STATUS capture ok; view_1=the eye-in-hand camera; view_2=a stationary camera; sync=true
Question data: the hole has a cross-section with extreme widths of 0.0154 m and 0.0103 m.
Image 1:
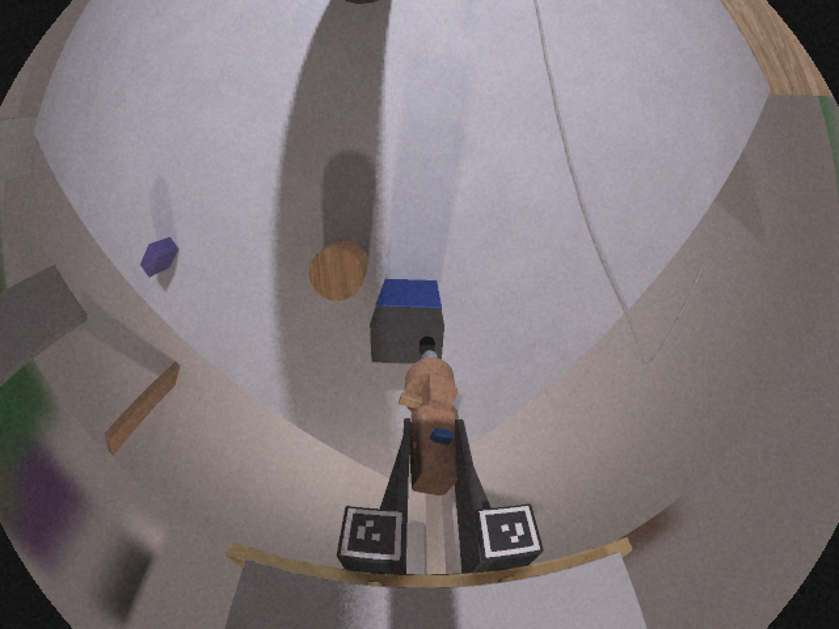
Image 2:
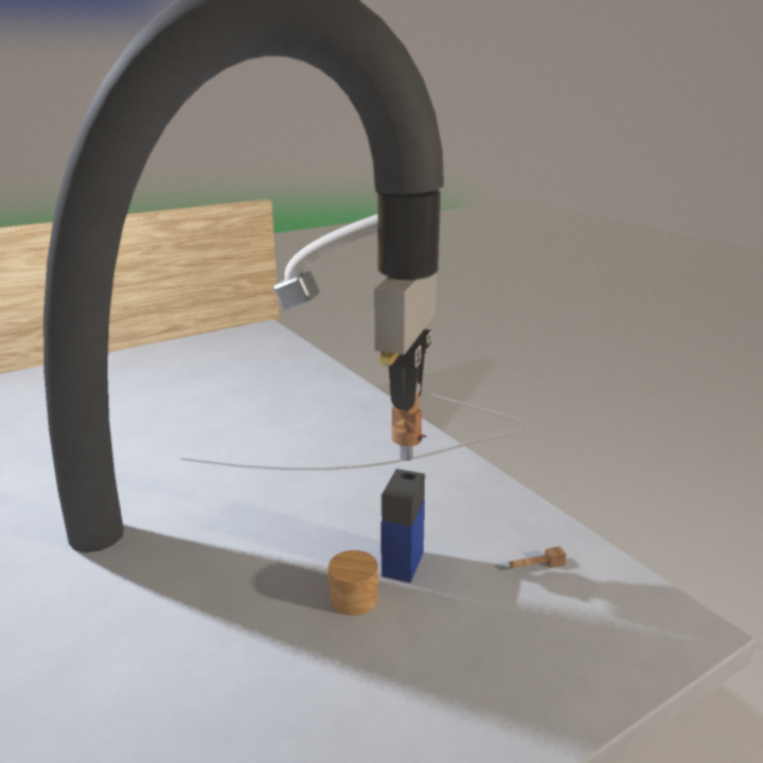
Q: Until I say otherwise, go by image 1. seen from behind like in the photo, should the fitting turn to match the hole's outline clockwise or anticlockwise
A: anticlockwise
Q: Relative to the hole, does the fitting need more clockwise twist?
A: No.
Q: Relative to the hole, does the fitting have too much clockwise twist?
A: Yes.
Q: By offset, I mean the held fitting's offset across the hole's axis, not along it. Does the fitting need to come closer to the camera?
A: No.
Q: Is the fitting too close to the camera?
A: Yes.
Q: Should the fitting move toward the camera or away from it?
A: away
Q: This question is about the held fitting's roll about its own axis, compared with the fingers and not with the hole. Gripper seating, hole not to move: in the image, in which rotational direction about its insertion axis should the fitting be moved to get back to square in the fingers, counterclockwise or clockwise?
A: Counterclockwise
